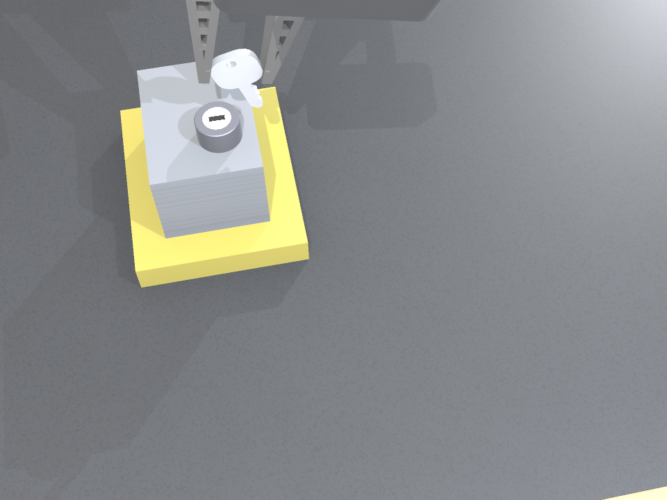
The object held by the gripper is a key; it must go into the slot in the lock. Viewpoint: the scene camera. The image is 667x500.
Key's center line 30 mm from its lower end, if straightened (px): (253, 56)
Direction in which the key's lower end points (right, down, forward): [0.27, 0.38, 0.89]

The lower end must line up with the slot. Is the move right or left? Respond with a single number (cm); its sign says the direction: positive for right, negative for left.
-1.93

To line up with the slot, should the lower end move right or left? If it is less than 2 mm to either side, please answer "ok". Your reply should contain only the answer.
Left

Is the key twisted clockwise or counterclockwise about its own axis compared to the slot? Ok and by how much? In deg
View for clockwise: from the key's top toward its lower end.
0.0°

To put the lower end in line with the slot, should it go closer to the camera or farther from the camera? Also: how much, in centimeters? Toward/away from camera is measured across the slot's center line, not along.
Closer, 0.25 cm

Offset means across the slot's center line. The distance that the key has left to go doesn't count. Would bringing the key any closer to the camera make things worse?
No
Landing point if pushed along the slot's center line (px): (260, 107)
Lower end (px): (259, 105)
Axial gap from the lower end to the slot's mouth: 0.16 cm
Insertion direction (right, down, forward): [0.01, 0.53, 0.85]

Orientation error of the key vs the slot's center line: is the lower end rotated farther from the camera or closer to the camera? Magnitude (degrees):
Farther, 6.3°

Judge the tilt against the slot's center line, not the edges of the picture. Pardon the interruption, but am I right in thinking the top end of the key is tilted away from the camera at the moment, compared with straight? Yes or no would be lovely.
No
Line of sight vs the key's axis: 37.1°

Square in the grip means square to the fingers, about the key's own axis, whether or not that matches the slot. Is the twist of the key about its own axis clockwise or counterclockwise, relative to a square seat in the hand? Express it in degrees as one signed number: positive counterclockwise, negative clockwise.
2.9
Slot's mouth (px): (216, 118)
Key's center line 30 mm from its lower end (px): (235, 67)
